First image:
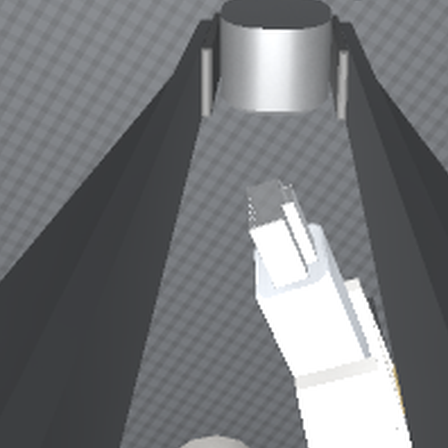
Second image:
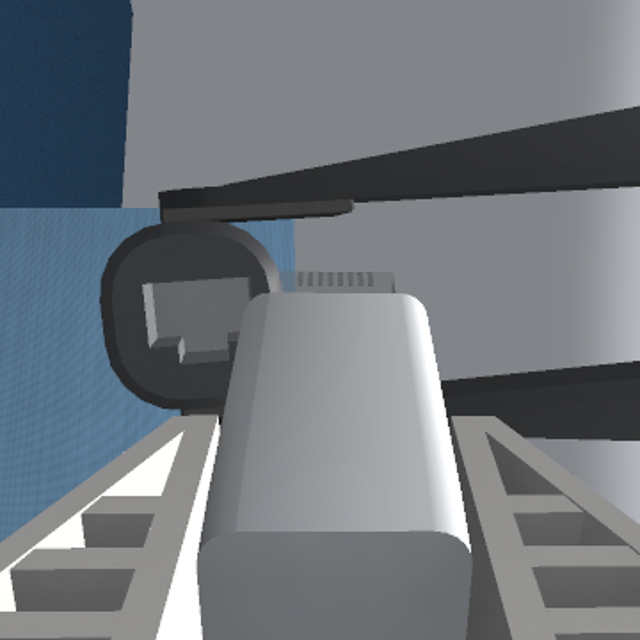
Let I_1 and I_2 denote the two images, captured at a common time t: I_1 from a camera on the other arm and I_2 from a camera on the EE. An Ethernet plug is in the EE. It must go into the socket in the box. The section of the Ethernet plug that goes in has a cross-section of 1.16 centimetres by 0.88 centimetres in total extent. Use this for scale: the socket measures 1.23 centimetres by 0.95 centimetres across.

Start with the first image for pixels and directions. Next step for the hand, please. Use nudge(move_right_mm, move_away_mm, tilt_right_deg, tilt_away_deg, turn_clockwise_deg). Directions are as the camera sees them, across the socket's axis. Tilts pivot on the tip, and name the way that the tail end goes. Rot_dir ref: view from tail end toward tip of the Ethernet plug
nudge(1.0, 14.2, -20, -8, -3)
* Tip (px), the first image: (264, 202)
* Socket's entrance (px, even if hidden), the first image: (271, 95)
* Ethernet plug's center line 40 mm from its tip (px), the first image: (327, 345)
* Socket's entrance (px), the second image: (200, 312)
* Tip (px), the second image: (335, 300)
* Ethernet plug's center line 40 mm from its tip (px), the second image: (335, 531)
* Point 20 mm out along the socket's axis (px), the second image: (195, 323)
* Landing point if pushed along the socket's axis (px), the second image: (321, 295)
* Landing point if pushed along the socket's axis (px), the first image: (266, 130)
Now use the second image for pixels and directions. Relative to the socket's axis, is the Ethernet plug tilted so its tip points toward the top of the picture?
Yes
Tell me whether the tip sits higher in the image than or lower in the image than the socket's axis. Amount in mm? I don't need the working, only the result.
Higher, 2 mm
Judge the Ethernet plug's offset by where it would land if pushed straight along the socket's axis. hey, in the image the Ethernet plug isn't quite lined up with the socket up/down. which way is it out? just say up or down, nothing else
up
